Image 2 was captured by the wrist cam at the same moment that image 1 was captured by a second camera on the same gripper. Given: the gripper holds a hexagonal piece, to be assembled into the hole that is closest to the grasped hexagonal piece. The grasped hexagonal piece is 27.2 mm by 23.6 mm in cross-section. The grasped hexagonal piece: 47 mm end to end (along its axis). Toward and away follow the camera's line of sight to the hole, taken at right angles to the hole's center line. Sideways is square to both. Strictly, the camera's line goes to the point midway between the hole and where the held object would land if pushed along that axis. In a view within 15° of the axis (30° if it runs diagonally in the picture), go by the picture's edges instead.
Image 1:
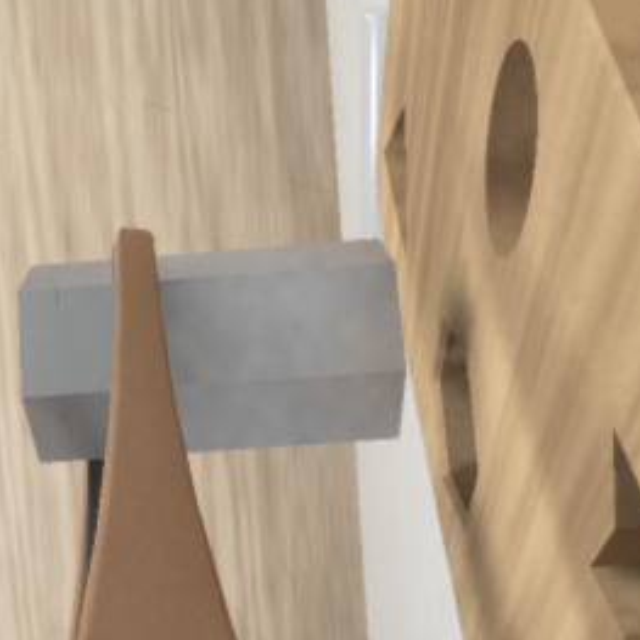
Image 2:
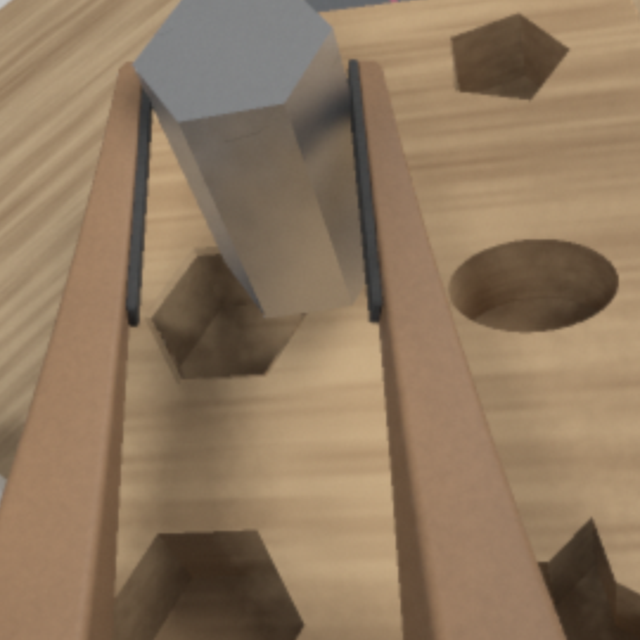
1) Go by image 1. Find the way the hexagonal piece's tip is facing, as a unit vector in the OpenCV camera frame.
[1.00, -0.07, -0.06]
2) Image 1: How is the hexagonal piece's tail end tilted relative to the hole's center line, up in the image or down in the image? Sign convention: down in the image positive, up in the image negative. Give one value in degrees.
0
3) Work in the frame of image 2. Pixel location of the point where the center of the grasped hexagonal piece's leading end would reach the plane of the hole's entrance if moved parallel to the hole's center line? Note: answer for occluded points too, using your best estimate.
(318, 281)
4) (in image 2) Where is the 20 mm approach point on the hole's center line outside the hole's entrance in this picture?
(194, 241)
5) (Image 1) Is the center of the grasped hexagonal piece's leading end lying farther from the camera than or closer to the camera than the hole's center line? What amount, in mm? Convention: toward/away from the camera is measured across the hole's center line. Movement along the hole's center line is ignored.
closer, 10.3 mm
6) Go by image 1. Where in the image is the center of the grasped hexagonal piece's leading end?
(388, 336)
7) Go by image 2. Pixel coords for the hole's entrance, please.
(227, 308)
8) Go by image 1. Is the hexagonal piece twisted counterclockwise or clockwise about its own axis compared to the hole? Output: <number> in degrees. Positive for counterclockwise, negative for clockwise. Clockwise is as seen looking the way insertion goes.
+4
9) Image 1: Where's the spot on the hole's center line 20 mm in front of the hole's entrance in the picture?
(310, 431)
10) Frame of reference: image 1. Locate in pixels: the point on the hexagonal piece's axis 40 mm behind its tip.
(89, 358)
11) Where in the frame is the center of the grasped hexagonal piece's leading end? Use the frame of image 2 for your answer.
(306, 249)
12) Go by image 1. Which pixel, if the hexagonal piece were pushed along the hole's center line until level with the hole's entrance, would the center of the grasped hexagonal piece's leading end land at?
(461, 331)
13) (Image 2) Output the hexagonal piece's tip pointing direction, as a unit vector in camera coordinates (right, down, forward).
[0.22, 0.66, 0.72]
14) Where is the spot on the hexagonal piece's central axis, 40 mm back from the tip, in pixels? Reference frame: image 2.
(245, 83)
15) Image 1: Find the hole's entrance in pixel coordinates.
(453, 421)
